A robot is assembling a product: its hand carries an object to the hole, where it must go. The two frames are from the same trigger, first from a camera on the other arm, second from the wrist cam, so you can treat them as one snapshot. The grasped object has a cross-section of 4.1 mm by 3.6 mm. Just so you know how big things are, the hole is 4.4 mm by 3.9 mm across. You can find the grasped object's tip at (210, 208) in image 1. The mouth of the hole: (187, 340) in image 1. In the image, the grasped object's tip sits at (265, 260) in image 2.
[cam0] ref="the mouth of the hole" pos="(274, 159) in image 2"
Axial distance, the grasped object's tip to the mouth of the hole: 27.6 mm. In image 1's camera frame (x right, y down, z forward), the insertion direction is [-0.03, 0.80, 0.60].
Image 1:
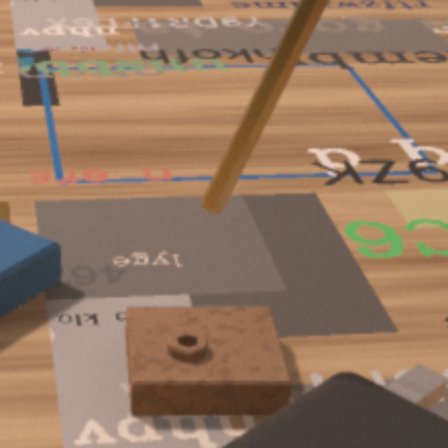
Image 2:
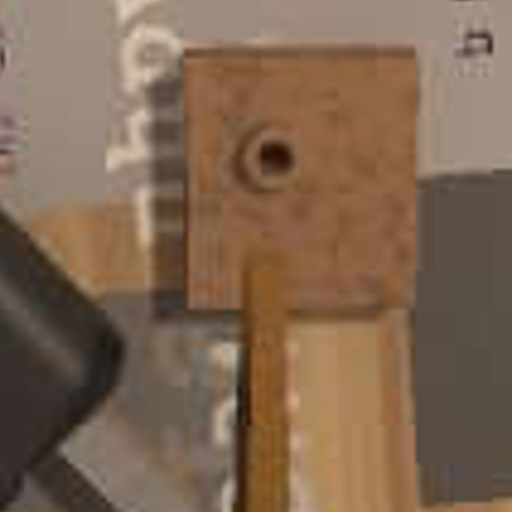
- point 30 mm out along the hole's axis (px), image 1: (198, 190)
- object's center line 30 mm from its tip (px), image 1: (293, 42)
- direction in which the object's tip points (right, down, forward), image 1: [-0.38, 0.73, 0.57]
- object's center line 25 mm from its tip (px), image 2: (261, 476)
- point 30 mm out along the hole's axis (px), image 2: (283, 248)
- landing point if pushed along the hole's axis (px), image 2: (259, 176)
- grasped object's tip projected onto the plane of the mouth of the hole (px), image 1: (199, 345)
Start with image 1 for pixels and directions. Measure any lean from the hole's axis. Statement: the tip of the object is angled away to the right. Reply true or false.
false
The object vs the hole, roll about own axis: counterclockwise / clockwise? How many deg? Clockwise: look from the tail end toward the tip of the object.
Hard to tell from this view: probably between 15° clockwise and 15° counterclockwise. A closer look or another angle would help.
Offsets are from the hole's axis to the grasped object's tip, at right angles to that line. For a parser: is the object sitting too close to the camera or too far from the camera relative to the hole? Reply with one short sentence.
It is too close to the camera.
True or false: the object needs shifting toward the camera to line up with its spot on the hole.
False
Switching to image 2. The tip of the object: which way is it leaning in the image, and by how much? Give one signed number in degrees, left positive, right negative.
-3°
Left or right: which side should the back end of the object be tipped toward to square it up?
Right
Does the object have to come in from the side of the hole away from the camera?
Yes
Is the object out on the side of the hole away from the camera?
Yes
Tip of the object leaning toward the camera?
Yes
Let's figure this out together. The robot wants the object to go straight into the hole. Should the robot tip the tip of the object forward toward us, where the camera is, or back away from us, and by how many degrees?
Back away from us, 20 degrees.
